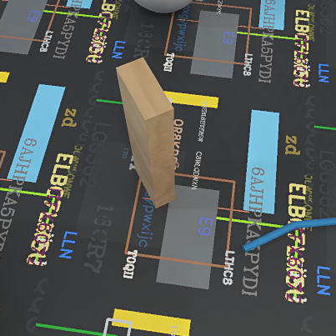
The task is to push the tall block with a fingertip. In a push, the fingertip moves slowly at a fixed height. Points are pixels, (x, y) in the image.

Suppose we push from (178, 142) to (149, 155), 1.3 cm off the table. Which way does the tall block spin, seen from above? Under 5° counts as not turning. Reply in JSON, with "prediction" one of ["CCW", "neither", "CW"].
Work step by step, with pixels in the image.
In the image, it goes mostly left.
The center of mass is at (150, 145). Projected to the push's height, it's at (153, 175).
The push's line passes above the center of mass.
Pushing left, above the center of mass, turns it counterclockwise.
Answer: {"prediction": "CCW"}
